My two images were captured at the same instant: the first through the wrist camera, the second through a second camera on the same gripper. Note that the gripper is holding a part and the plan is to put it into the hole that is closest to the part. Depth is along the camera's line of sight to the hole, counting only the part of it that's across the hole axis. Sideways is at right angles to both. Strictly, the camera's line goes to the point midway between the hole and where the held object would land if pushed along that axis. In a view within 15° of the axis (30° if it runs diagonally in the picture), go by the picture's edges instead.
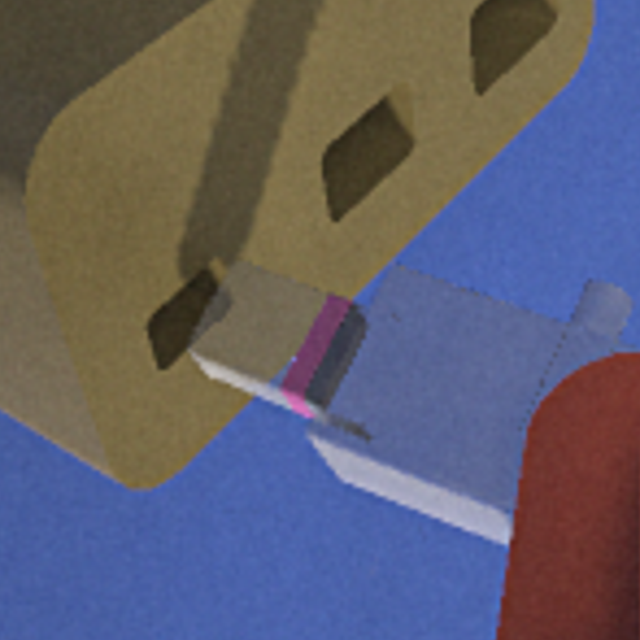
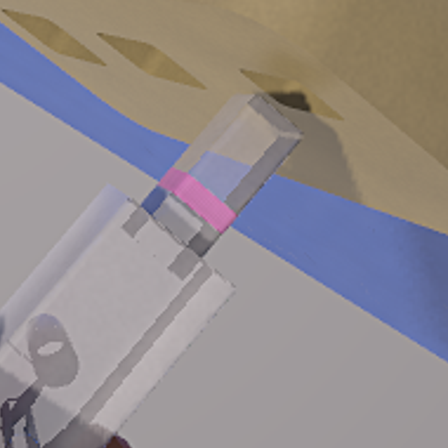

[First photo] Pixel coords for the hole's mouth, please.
(191, 313)
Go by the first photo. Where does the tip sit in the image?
(220, 315)
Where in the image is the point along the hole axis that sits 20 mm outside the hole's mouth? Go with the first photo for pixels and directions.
(345, 388)
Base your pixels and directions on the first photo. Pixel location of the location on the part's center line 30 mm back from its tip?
(485, 418)
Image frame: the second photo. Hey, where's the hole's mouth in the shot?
(290, 94)
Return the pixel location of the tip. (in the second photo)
(268, 113)
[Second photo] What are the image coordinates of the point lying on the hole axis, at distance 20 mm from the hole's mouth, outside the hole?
(191, 247)
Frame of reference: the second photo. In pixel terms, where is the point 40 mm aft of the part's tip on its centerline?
(33, 392)
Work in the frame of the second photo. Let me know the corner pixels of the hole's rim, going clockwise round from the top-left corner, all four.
(235, 67), (300, 82), (349, 122), (281, 105)
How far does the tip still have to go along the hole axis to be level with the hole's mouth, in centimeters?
0.28 cm
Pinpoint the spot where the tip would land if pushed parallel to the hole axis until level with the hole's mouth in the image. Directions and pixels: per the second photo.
(282, 92)
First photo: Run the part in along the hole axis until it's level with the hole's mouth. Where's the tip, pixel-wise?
(200, 305)
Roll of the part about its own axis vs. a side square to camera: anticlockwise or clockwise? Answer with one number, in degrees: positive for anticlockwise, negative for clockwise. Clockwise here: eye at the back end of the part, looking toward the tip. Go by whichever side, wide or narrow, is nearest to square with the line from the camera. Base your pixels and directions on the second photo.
-12
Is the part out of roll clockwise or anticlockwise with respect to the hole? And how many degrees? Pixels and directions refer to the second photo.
Anticlockwise, 21 degrees
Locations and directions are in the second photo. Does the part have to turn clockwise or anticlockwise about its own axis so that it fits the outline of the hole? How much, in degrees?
Clockwise, 21 degrees
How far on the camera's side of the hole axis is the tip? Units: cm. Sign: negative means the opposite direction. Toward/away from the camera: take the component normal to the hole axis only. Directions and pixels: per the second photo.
-0.12
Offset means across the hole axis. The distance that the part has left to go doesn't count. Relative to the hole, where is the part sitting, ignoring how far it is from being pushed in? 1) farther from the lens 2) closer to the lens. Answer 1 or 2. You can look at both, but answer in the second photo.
1
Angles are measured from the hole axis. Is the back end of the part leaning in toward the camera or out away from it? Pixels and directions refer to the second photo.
away
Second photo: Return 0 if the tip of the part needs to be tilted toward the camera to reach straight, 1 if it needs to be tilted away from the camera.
1
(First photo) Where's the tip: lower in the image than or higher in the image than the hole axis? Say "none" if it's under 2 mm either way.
none
